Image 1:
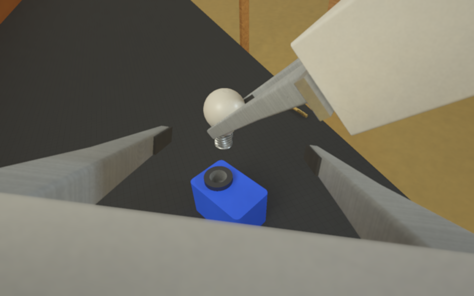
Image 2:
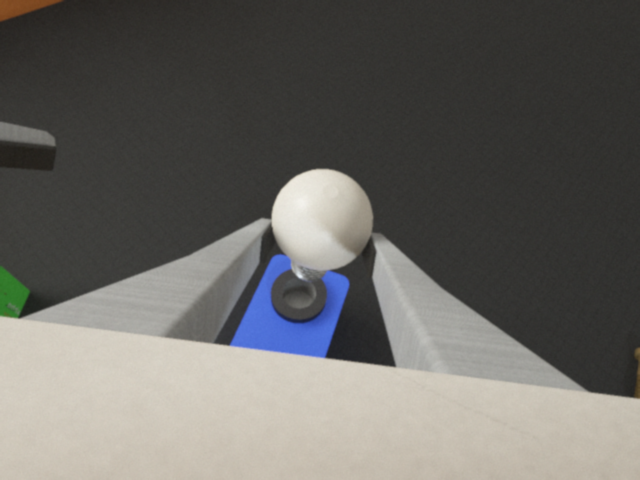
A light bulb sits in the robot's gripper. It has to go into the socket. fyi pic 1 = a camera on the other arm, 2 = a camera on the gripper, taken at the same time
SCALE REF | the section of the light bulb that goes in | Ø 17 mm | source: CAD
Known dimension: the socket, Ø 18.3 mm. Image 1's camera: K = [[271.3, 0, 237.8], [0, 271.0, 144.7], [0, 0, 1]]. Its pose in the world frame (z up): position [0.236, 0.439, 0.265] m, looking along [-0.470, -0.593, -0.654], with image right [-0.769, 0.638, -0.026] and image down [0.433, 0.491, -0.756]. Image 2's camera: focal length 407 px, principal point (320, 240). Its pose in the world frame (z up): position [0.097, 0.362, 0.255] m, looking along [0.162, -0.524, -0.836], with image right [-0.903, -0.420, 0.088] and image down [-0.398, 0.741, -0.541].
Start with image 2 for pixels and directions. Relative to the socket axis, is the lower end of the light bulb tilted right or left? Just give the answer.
Left
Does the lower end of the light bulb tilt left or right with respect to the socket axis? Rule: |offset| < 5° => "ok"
ok
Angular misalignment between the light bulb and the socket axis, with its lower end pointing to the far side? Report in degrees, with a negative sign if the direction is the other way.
4.1
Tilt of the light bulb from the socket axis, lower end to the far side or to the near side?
Far side
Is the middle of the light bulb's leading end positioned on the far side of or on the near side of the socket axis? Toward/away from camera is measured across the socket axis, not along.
Near side
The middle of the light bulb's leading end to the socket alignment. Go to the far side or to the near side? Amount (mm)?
Far side, 8 mm
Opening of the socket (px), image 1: (218, 176)
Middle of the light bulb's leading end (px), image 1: (223, 144)
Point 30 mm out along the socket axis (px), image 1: (215, 155)
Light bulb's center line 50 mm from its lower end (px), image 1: (225, 97)
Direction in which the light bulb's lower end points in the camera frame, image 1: [-0.06, 0.76, 0.64]
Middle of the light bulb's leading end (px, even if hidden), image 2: (309, 264)
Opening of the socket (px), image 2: (299, 292)
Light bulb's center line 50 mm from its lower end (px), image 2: (327, 202)
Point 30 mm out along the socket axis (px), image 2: (301, 265)
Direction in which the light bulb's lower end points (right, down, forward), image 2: [-0.14, 0.47, 0.87]
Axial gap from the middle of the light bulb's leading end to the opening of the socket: 45 mm
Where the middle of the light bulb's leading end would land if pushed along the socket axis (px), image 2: (304, 306)
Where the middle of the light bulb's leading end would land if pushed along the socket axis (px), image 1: (226, 176)
